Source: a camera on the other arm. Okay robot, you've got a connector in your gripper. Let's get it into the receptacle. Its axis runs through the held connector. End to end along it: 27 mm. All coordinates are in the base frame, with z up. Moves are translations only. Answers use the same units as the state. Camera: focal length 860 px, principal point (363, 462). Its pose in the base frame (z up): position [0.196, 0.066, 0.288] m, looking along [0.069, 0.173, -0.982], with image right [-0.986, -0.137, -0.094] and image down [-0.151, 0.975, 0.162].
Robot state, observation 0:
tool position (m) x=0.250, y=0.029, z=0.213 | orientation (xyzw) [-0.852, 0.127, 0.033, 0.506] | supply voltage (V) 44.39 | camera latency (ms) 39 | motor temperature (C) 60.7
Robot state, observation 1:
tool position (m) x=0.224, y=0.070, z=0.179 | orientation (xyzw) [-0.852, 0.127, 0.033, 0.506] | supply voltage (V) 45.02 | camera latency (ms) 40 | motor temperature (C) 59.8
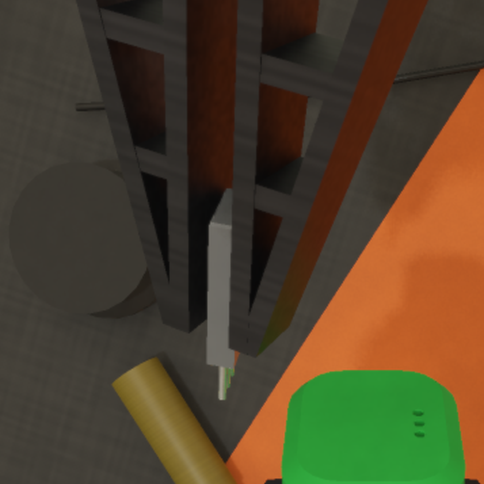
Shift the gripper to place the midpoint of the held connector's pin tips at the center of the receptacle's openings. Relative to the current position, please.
x=-0.027, y=0.002, z=-0.008
